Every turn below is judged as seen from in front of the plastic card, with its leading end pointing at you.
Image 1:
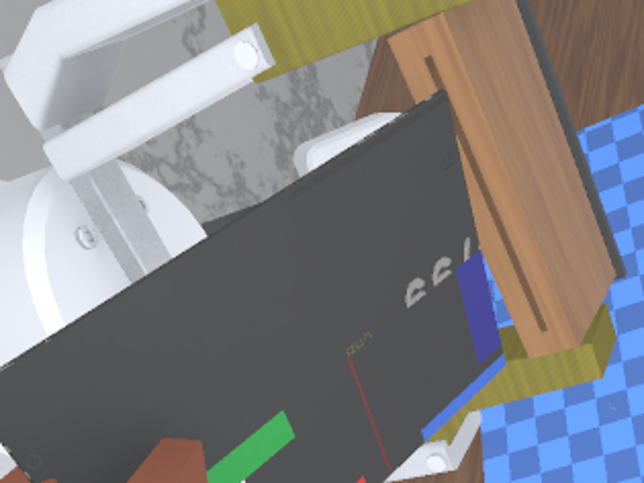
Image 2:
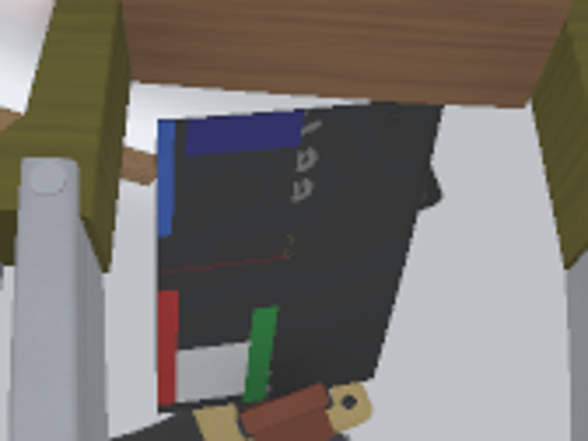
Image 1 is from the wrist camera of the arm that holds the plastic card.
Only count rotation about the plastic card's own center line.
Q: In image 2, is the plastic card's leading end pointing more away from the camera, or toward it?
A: Toward
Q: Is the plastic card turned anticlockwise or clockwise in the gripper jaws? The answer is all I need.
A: Clockwise
